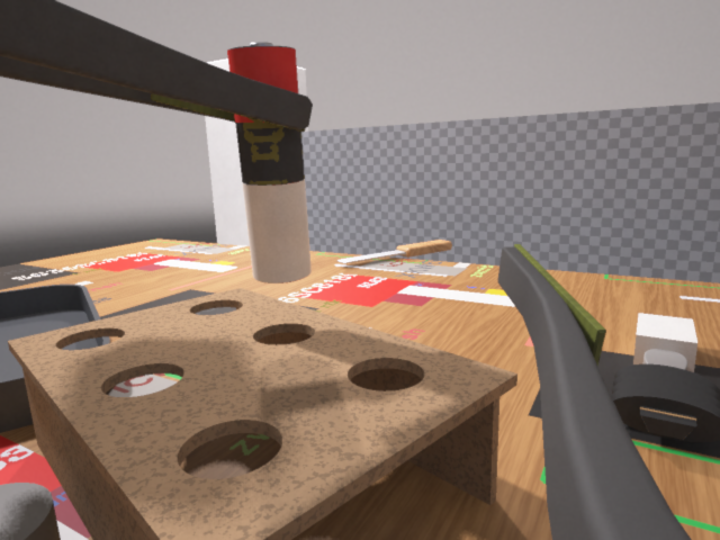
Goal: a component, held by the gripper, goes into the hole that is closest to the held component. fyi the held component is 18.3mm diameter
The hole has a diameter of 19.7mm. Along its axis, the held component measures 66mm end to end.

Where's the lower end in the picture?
[282, 274]
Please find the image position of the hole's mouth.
[284, 333]
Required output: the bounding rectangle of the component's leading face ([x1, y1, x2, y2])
[253, 264, 311, 284]
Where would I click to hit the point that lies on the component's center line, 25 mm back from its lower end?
[275, 195]
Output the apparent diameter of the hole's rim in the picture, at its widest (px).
62
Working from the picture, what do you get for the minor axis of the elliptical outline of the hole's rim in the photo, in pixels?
21
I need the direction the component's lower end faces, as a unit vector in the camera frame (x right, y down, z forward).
[0.03, 0.94, 0.33]
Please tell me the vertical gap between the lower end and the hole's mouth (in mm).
19
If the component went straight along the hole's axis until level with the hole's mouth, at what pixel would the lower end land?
[286, 330]
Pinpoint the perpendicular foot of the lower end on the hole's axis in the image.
[280, 276]
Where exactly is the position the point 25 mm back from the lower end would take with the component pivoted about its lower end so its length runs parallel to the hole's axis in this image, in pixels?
[277, 194]
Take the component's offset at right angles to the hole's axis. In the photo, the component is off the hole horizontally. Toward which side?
The right side
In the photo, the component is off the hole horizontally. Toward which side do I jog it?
The left side
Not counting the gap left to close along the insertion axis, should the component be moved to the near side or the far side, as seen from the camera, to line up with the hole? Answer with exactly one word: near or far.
near
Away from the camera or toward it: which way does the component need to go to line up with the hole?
toward
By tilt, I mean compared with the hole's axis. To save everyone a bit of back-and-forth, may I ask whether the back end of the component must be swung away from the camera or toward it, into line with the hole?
Away
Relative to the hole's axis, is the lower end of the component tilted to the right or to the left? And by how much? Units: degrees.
1.3 degrees right
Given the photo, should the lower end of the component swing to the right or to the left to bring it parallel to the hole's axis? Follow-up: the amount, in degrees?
1.3 degrees left
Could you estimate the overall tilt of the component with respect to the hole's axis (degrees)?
6.7
